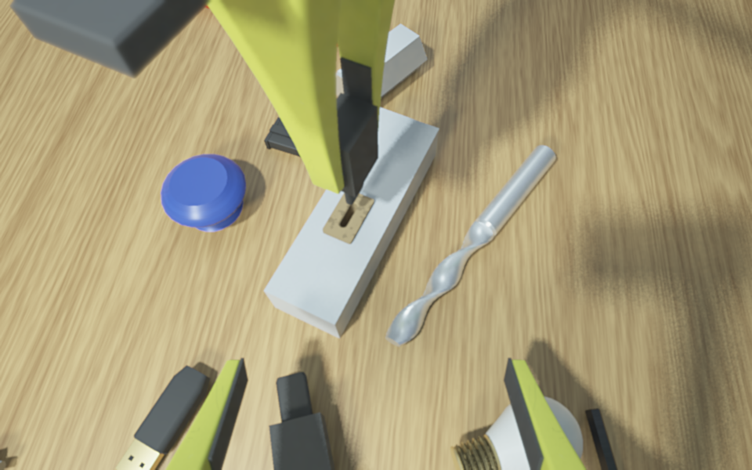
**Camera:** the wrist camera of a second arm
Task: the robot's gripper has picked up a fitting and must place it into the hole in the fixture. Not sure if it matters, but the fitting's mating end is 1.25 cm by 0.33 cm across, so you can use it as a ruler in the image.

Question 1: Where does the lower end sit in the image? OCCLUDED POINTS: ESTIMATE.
(355, 194)
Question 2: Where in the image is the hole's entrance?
(348, 214)
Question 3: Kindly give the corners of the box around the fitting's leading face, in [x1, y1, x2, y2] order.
[347, 183, 363, 205]
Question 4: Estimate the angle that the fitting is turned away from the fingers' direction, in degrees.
2°
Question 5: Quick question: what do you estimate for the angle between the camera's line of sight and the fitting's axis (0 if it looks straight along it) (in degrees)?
31°
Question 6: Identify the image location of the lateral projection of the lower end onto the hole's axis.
(346, 203)
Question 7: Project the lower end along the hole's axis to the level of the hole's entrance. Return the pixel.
(356, 206)
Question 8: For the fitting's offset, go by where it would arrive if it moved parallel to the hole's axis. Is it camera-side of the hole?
No.
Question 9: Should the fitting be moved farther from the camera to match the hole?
No
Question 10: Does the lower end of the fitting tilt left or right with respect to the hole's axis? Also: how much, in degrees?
Right, 1°
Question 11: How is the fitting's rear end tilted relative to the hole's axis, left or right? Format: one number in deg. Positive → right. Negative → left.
-1
